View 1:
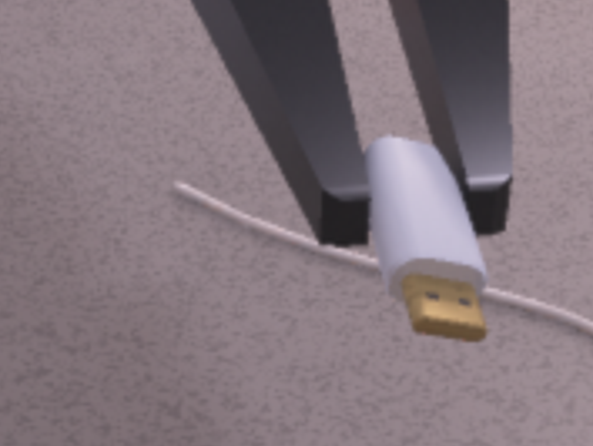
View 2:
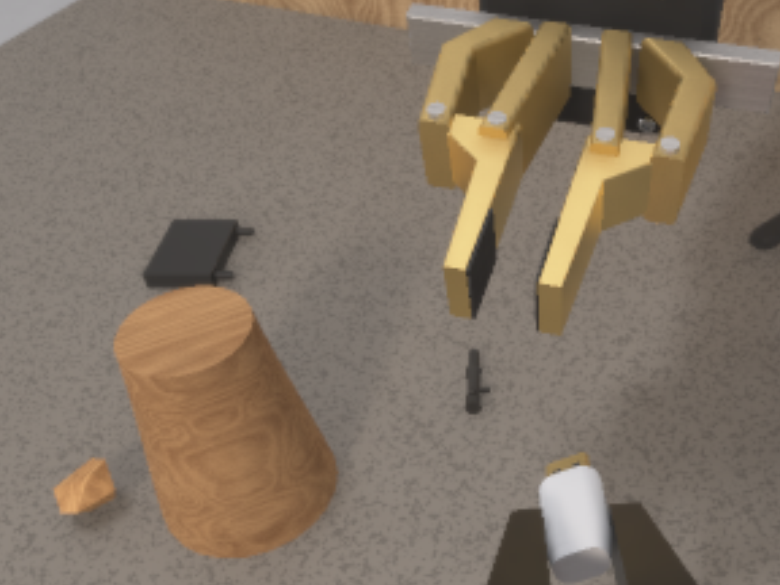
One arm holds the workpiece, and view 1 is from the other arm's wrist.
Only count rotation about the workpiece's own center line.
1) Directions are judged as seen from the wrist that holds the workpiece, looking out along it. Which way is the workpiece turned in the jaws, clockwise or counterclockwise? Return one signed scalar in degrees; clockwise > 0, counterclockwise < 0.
-19
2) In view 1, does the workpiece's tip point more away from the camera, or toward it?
toward
